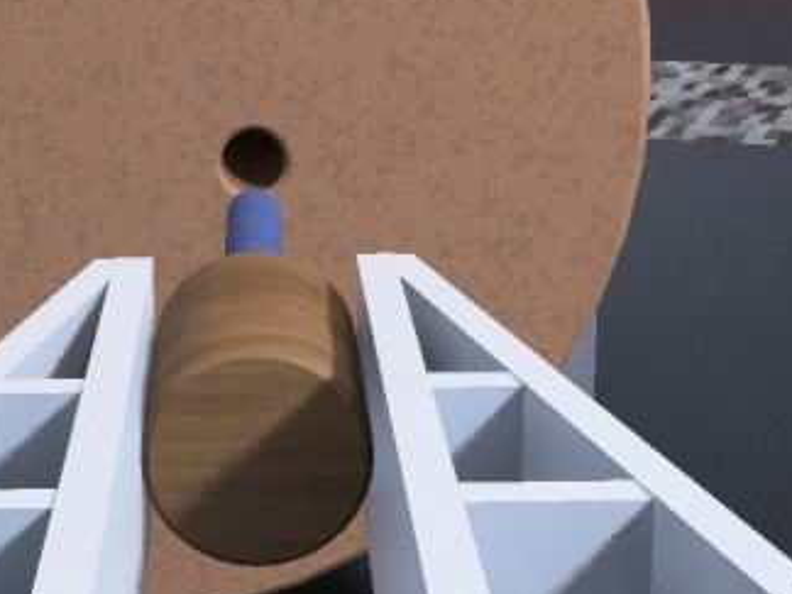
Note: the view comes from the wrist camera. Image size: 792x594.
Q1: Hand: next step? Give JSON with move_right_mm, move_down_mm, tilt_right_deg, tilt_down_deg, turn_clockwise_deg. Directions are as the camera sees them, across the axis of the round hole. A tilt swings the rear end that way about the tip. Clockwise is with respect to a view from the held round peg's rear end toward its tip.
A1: {"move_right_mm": 0.0, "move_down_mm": 0.0, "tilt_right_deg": 0, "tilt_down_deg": 0, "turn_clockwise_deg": 0}
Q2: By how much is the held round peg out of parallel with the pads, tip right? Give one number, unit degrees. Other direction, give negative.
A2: 0.0
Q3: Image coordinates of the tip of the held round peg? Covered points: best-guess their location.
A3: [253, 216]
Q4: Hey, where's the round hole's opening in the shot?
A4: [252, 162]
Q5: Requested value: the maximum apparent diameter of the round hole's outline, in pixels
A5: 64 px
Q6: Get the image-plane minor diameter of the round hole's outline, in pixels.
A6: 63 px
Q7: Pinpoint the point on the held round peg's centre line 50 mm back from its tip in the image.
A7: [256, 409]
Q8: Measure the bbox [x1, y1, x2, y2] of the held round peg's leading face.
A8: [226, 189, 280, 242]
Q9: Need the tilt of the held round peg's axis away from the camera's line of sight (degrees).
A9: 13.6 deg
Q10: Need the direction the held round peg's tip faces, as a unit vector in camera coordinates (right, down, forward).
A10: [0.01, -0.32, 0.95]
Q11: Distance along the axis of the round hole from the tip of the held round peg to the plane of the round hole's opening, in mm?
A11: Can't tell exactly when looking along the axis: roughly 2 to 23 mm. A look from the side would help.
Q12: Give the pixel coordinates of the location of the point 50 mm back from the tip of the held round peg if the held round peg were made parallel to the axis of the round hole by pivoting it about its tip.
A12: [256, 409]
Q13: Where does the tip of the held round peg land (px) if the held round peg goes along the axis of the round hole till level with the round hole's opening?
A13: [252, 162]
